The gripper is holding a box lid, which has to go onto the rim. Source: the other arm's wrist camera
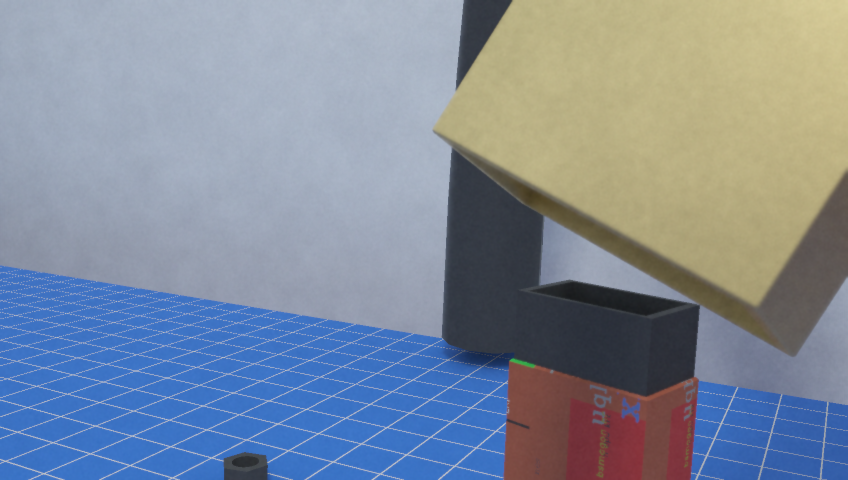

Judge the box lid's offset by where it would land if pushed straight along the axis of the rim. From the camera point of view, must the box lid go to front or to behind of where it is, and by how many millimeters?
To behind, 119.7 mm

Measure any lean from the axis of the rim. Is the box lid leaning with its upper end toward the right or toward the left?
Its upper end is leaning toward the right.

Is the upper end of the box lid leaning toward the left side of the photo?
No

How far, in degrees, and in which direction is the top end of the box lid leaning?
28° to the right

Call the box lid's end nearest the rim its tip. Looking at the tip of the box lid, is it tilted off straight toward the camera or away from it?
Toward

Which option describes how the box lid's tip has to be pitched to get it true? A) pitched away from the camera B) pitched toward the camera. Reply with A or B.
A
